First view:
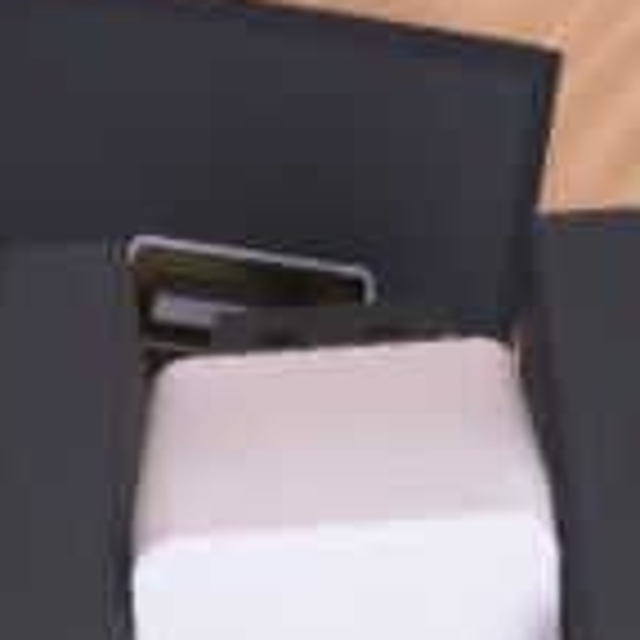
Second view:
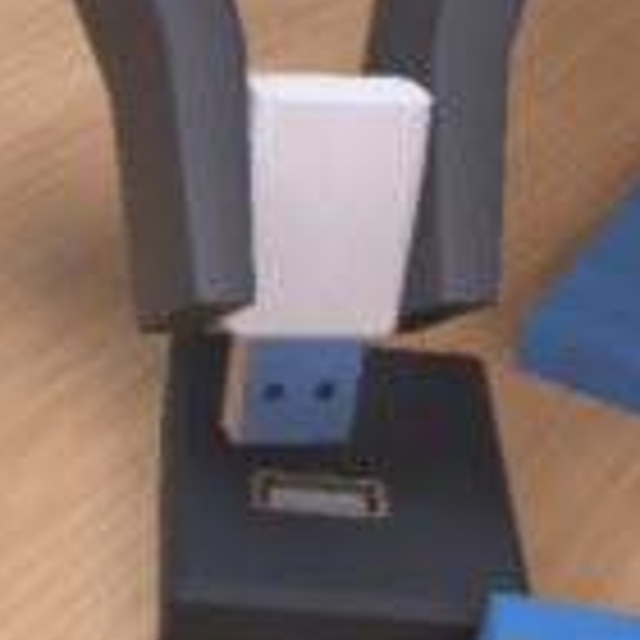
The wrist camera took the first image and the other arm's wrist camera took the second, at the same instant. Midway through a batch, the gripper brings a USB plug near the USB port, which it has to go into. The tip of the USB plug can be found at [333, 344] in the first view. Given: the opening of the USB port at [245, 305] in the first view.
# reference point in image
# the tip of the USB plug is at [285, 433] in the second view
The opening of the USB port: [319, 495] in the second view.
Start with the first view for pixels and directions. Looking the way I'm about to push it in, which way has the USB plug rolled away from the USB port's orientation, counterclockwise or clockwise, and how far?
Counterclockwise, 13°.
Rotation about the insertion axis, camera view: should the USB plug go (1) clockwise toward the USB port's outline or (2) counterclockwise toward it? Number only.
1
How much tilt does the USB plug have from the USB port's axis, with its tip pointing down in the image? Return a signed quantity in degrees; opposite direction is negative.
-10
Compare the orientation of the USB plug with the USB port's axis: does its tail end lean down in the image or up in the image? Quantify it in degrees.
10° down
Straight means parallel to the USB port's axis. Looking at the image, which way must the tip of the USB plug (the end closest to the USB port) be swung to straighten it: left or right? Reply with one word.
left
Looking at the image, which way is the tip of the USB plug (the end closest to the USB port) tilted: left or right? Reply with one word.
right
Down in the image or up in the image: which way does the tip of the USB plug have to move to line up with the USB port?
Up
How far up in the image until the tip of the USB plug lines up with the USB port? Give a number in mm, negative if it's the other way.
1.2
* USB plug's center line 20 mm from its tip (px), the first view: [341, 481]
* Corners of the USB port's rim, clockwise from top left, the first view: [136, 240], [369, 276], [354, 369], [120, 335]
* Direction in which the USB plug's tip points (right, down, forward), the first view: [-0.12, -0.20, 0.97]
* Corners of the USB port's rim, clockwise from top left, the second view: [256, 474], [379, 485], [383, 516], [258, 505]
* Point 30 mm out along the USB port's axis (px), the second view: [369, 236]
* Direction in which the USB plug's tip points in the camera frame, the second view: [-0.10, 0.85, 0.52]
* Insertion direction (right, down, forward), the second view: [-0.09, 0.75, 0.66]
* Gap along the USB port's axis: 6.9 mm
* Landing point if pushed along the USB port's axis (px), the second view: [275, 488]
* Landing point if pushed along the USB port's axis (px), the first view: [326, 326]
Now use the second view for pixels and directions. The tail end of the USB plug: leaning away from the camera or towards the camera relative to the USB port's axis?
Away
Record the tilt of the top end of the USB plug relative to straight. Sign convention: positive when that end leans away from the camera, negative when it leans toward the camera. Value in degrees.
10°
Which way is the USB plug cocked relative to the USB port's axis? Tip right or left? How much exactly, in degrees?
1° right
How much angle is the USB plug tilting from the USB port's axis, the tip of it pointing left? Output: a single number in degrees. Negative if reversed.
-1
